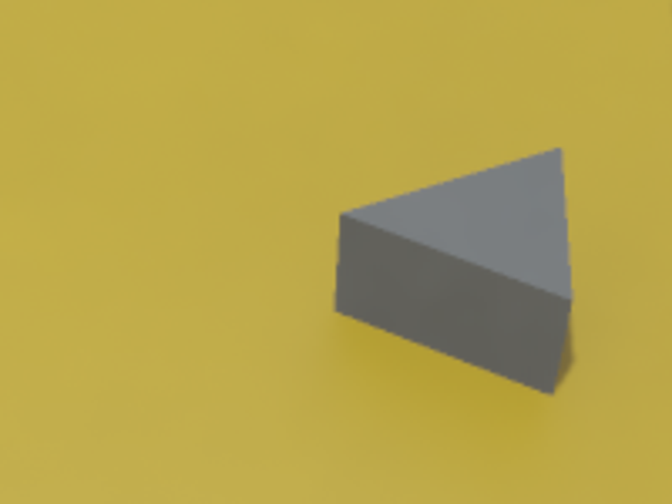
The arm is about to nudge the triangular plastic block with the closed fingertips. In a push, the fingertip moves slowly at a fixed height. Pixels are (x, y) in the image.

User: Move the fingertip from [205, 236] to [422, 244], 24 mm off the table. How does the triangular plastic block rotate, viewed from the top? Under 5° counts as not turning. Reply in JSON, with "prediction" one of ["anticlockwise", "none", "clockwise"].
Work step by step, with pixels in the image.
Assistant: In the image, it goes mostly right.
The center of mass is at [483, 269]. Projected to the push's height, it's at [487, 246].
The push's line passes through the center of mass.
Pushing right, through the center of mass, slides it with almost no turn.
Answer: {"prediction": "none"}
